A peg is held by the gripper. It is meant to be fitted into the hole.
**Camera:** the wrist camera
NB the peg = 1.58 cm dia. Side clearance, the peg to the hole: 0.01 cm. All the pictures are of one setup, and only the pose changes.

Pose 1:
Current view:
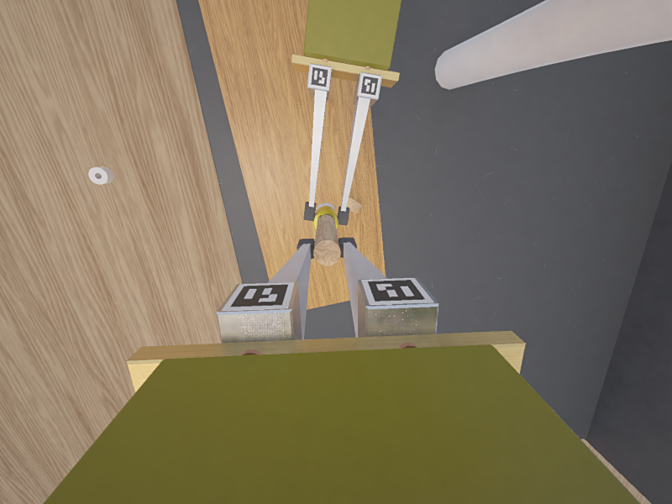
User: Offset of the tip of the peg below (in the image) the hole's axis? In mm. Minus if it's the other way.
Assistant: 0.0
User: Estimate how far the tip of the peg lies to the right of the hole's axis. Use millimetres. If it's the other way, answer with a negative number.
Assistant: 0.0
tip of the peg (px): [326, 223]
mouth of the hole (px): [326, 222]

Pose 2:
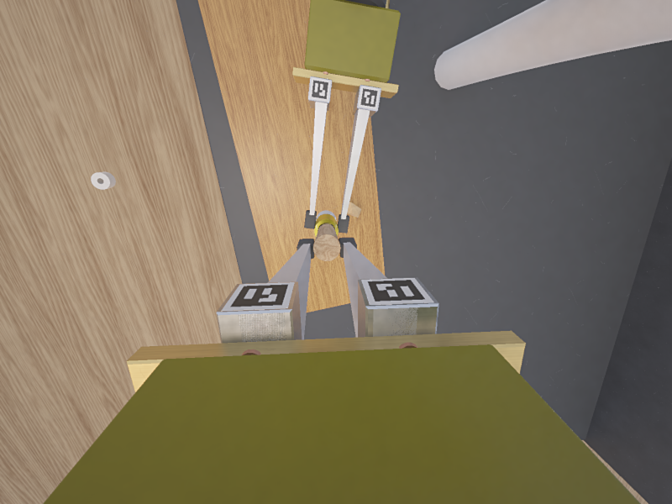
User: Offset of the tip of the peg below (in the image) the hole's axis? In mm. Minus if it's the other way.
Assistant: -0.1
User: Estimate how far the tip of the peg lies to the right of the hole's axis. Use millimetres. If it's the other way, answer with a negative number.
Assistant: 0.1
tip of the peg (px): [326, 232]
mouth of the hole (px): [326, 231]

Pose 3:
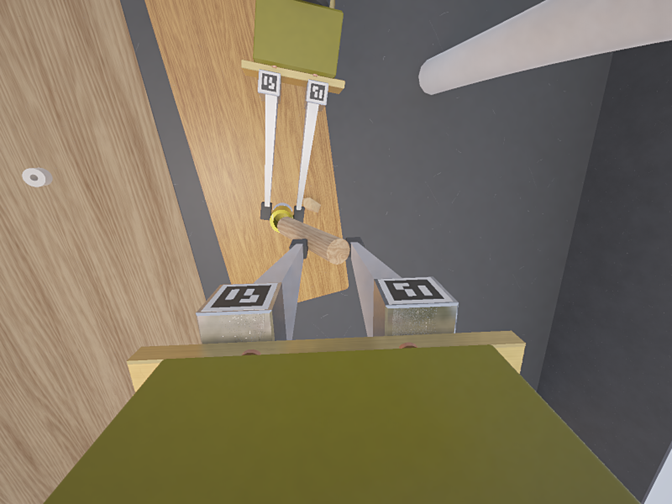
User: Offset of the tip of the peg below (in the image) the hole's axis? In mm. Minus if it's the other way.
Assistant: -0.7
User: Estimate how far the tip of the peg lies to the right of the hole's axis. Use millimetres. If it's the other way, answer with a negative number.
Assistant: 4.1
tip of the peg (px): [286, 226]
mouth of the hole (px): [281, 221]

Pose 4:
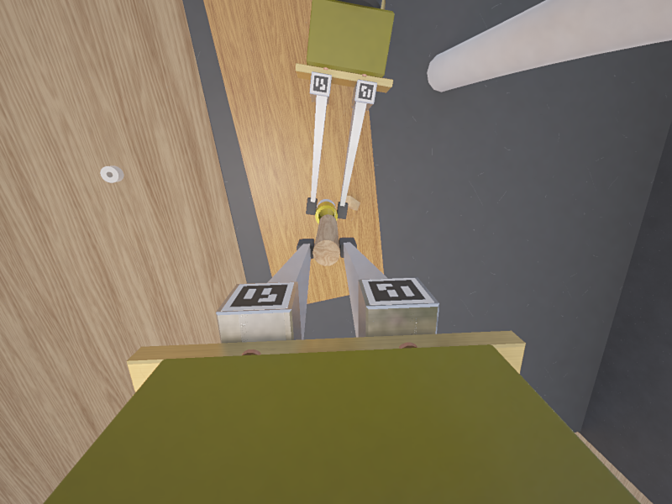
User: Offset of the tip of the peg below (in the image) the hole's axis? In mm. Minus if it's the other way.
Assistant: 1.3
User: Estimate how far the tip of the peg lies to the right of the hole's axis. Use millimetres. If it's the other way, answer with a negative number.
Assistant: 1.1
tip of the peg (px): [328, 223]
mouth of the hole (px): [326, 216]

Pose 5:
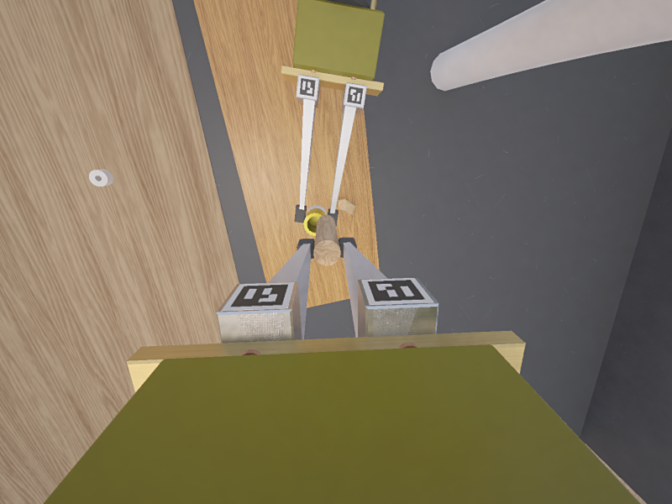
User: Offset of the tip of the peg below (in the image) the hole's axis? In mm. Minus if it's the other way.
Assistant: -4.2
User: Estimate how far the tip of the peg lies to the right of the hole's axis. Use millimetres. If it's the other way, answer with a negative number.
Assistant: 10.0
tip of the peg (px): [326, 223]
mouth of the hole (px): [315, 224]
